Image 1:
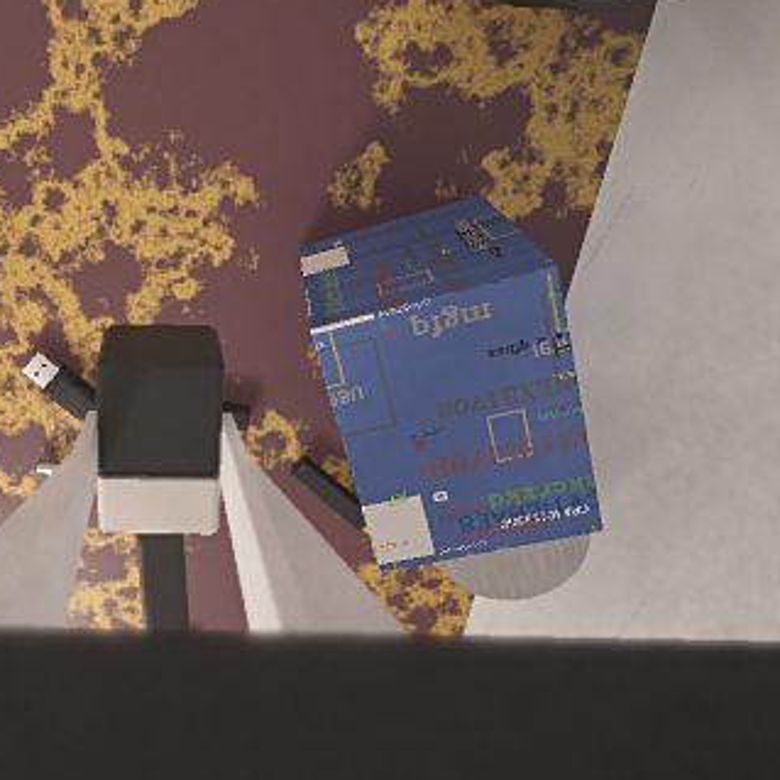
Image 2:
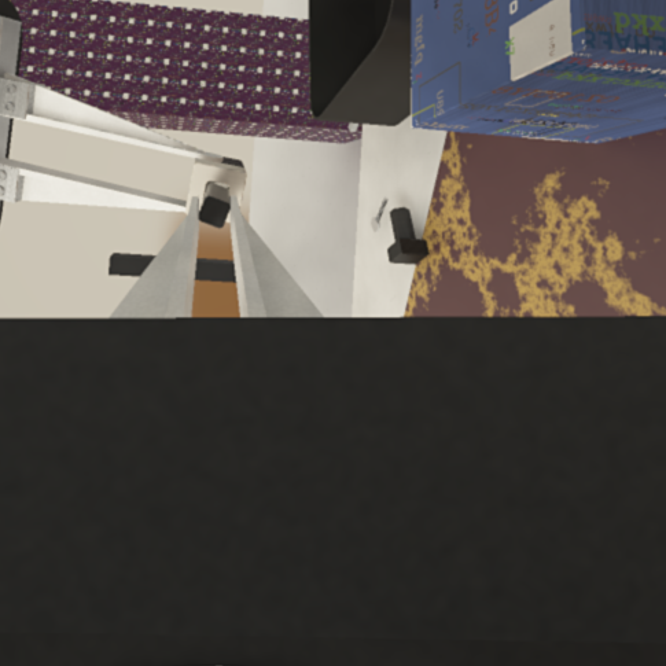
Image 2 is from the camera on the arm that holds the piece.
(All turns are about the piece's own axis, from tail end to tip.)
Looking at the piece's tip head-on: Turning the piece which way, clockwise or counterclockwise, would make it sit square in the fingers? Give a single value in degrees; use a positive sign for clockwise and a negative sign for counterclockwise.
22
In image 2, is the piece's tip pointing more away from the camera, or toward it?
Away
